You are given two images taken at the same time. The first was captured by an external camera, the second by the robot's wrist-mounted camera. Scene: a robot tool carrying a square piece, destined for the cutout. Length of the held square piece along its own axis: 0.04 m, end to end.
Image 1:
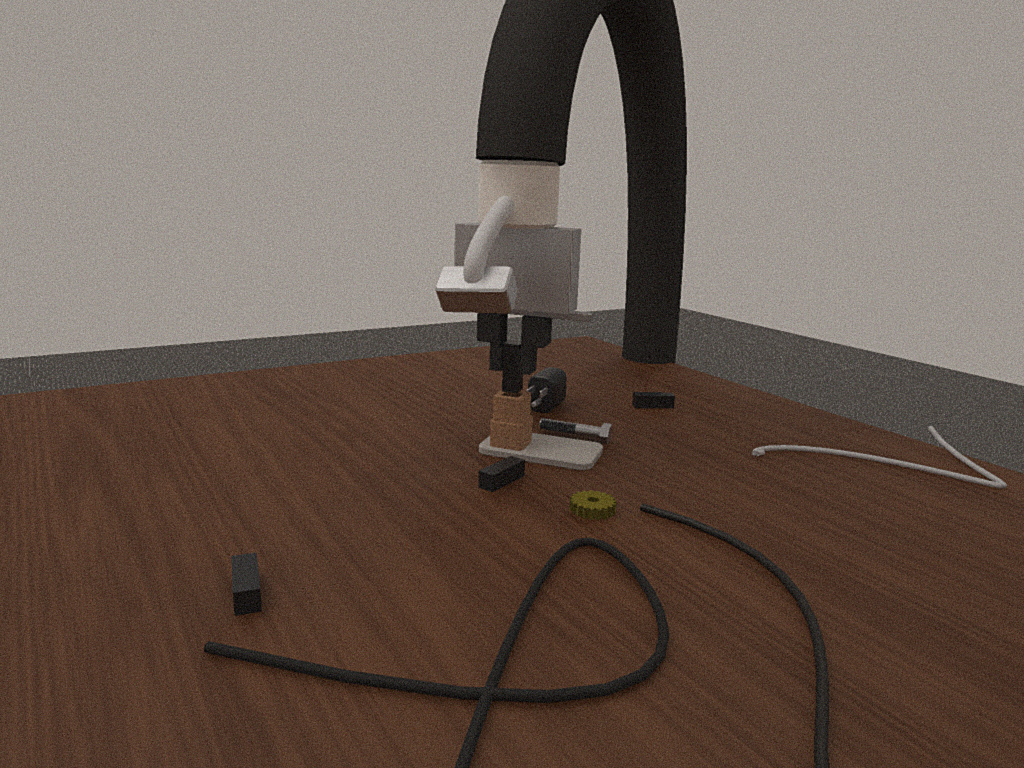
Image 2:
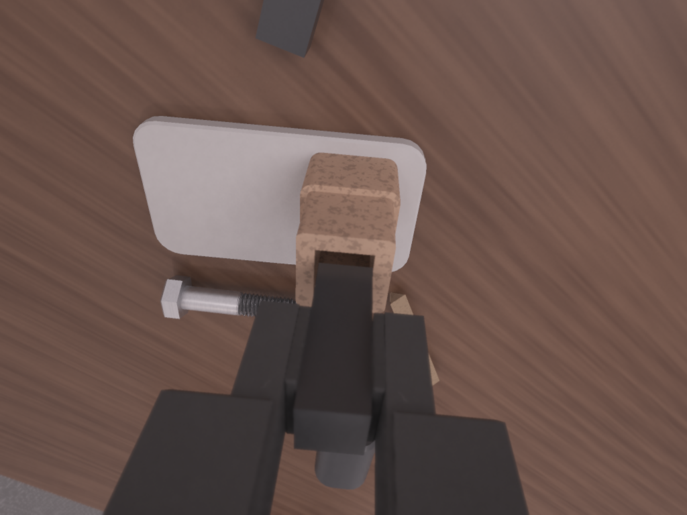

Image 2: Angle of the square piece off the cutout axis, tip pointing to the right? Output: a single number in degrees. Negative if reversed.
0
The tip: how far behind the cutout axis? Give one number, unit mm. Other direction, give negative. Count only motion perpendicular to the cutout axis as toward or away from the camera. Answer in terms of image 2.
0.7
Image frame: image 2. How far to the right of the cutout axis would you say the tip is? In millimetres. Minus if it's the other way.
0.5
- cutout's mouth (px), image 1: [512, 394]
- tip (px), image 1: [512, 390]
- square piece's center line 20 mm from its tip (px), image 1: [513, 366]
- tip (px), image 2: [344, 285]
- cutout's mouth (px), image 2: [342, 275]
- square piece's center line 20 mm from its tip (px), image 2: [338, 347]
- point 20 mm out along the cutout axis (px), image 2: [337, 334]
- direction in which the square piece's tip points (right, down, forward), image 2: [0.06, -0.60, 0.80]
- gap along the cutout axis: 2.9 mm
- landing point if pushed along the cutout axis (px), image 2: [344, 277]
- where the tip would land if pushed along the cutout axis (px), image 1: [512, 393]
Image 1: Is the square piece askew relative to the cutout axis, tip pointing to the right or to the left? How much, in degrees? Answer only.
0°
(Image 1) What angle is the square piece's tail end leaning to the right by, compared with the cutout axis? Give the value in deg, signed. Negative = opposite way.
0
